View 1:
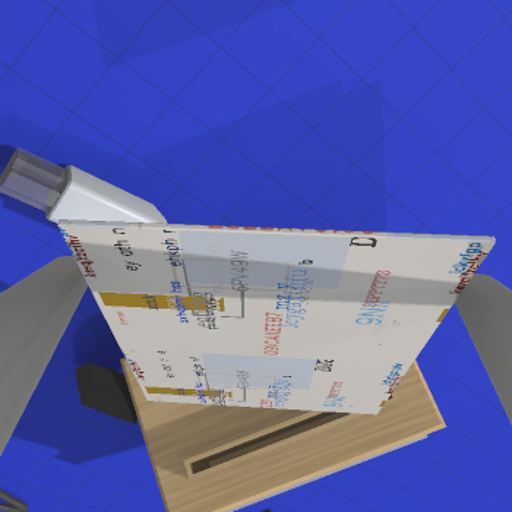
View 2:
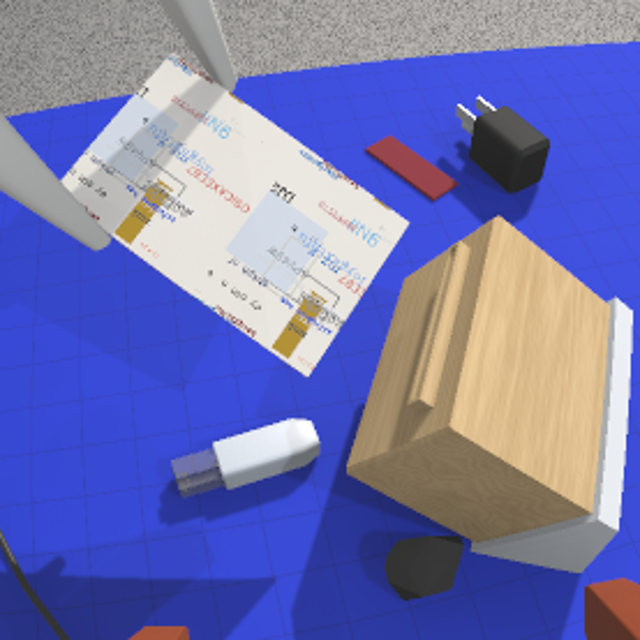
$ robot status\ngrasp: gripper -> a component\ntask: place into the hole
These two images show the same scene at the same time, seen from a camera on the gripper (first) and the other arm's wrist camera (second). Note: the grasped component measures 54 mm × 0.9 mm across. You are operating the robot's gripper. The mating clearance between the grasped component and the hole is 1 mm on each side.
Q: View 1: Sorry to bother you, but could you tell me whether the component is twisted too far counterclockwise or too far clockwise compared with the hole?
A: Clockwise
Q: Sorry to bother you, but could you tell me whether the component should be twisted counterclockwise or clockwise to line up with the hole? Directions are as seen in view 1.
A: Counterclockwise
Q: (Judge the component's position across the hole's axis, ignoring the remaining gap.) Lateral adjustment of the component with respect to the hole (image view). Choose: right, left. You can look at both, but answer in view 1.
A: Right
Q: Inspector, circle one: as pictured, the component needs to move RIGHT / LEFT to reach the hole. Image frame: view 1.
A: Right
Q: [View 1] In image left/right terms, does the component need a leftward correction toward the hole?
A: No
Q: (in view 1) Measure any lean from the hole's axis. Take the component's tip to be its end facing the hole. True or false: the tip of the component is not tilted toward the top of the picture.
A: True
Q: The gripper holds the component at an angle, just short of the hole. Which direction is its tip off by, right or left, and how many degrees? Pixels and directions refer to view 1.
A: Left, 5 degrees
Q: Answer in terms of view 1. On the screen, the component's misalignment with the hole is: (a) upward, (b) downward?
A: (a) upward
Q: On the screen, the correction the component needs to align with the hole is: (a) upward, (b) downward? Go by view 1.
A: (b) downward
